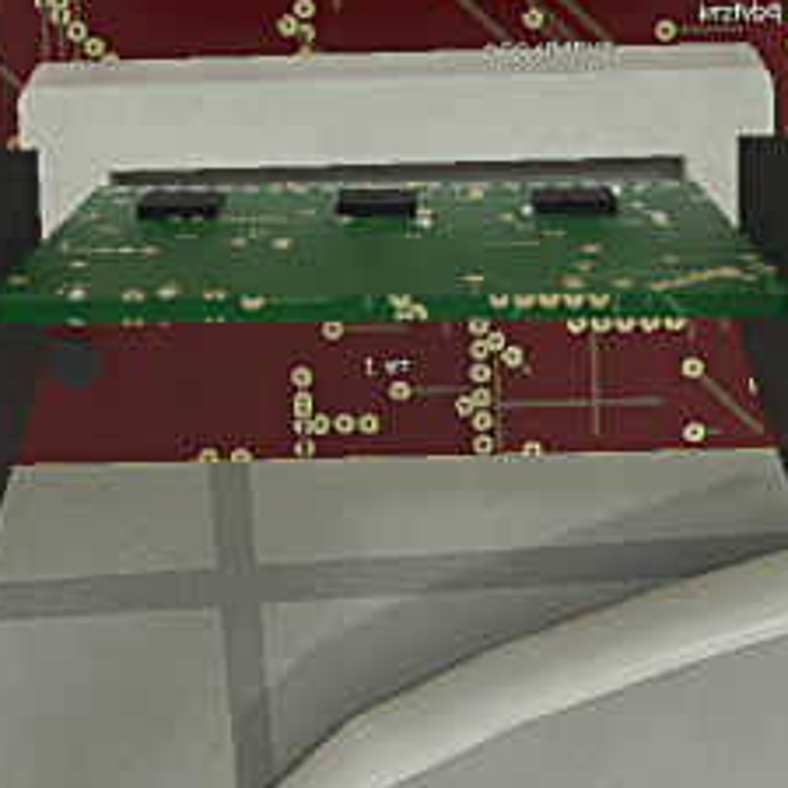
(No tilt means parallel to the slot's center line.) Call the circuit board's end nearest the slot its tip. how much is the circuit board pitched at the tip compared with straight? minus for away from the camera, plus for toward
-12°
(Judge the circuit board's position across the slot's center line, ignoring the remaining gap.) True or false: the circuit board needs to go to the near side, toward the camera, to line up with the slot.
False
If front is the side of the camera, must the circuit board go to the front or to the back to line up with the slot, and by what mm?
To the back, 2.0 mm.
